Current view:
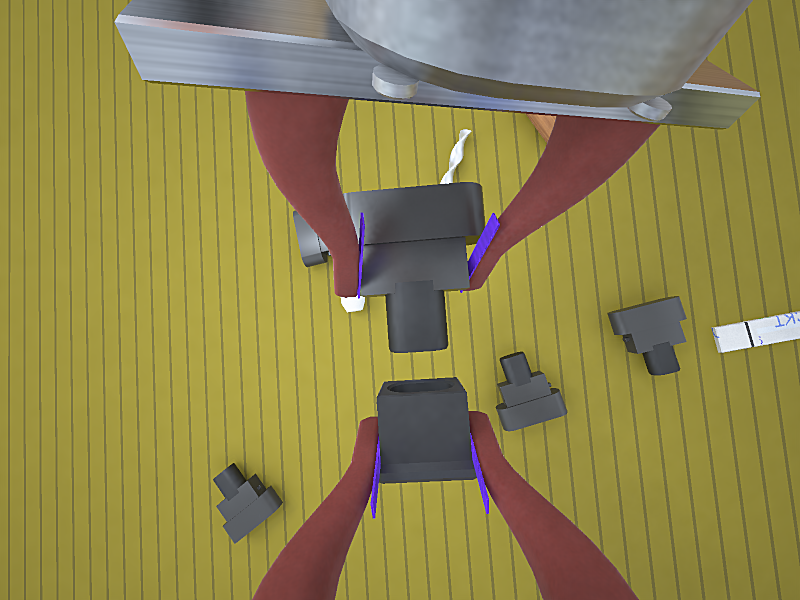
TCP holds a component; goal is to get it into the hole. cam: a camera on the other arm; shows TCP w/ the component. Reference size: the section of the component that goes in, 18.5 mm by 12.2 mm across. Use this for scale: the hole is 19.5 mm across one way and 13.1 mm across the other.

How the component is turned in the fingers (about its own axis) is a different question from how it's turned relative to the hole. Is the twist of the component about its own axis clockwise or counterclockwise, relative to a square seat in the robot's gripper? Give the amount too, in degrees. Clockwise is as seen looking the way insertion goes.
15° clockwise
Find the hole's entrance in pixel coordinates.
(420, 385)
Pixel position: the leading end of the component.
(418, 349)
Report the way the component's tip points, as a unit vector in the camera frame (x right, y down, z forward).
[0.07, 1.00, -0.04]
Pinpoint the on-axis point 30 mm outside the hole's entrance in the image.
(413, 289)
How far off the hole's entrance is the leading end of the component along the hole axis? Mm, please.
11.1 mm
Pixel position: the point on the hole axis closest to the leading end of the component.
(417, 349)
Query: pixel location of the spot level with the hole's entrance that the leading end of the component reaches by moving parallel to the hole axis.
(421, 385)
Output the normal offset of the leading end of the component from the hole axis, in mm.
0.2
